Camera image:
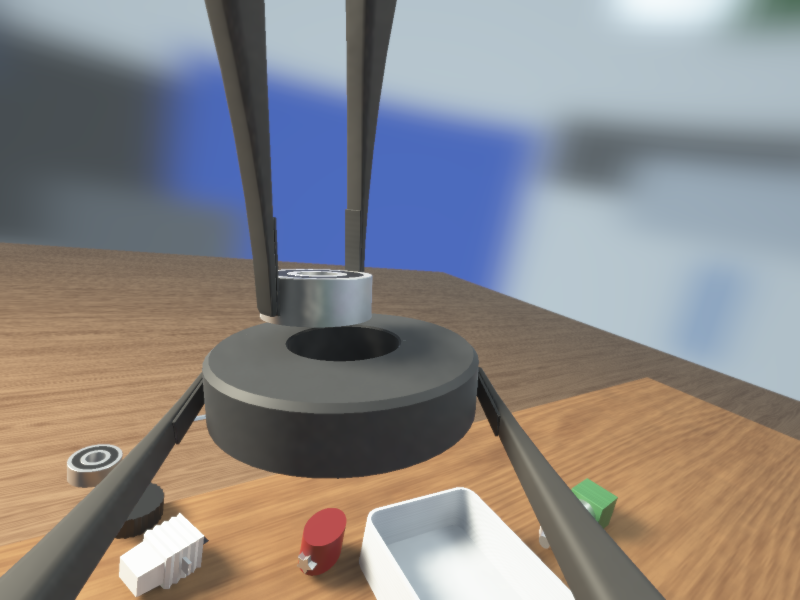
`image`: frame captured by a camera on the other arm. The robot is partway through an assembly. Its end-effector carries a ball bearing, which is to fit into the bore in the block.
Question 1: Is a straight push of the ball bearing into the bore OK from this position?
Not yet. Swing the ball bearing's back end 4° nearer to the camera, pivoting on its leading end. Move the ball bearing 9.9 mm to the right and 3.2 mm nearer to the camera. Then guide it straight in.
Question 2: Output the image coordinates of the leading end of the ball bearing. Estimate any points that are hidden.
[317, 315]
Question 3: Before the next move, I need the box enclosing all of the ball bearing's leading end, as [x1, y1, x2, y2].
[260, 306, 371, 327]
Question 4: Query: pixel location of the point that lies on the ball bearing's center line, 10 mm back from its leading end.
[317, 289]
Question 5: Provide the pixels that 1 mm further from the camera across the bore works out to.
0.9
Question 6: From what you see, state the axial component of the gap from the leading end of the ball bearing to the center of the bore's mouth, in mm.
8.8 mm
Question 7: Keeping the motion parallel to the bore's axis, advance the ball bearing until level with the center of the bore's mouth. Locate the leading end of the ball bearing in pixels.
[317, 338]
